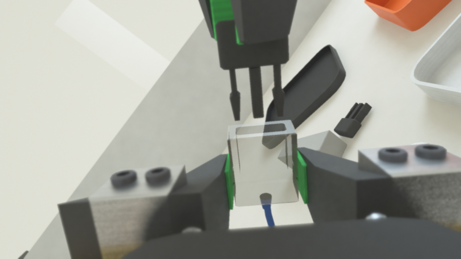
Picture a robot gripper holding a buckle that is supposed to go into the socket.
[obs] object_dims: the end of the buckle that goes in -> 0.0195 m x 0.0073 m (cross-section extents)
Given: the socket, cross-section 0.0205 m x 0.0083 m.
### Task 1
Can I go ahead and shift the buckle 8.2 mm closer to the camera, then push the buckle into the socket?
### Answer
Not yet. That move goes the wrong way. Shift the buckle 8.2 mm farther from the camera. Then push it straight in.
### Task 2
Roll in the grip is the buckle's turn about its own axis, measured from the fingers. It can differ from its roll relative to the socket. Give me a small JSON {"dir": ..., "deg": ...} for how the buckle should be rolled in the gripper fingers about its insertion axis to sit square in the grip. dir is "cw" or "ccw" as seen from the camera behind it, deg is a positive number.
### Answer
{"dir": "ccw", "deg": 25}
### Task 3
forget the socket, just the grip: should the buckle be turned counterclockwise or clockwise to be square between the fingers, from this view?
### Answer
counterclockwise
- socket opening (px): [260, 128]
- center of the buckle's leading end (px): [258, 115]
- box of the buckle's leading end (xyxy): [234, 109, 283, 121]
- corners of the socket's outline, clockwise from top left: [235, 127], [284, 122], [287, 130], [235, 135]
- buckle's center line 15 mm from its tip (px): [255, 75]
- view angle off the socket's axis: 67 deg
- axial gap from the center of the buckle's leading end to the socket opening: 9.1 mm
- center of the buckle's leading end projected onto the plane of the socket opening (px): [259, 137]
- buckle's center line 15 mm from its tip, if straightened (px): [255, 75]
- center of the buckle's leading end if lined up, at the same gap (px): [258, 108]
